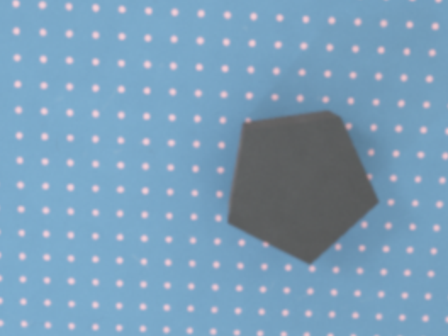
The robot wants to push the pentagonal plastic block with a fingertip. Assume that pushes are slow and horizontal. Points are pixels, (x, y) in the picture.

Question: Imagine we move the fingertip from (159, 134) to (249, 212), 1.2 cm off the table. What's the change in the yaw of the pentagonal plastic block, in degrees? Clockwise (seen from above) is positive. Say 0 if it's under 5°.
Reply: -30
